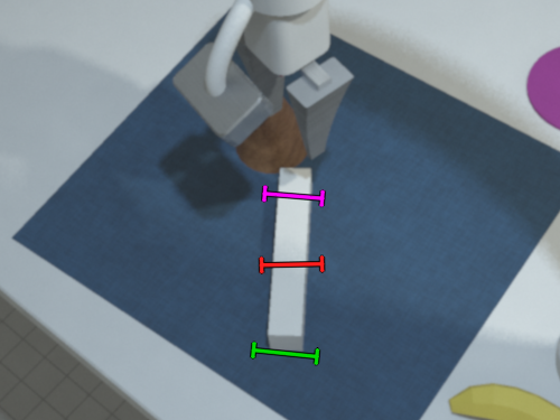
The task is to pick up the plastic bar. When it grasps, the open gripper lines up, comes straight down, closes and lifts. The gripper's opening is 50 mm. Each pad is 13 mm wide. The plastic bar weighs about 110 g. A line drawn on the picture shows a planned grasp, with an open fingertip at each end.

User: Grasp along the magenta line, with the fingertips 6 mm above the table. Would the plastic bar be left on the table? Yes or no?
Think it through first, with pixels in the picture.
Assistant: Open fingertips: (264, 193) and (322, 198)
Way in: clear.
The fingers overlap it by 23 mm from their tips.
Width at the pads: 26 mm
Once gripped, the pads press on it about 5° from head-on.
Weight: about 110 g
Center of mass: (291, 256), 64 mm horizontally from the middle of where it's gripped
The pads can hold that.
Answer: No
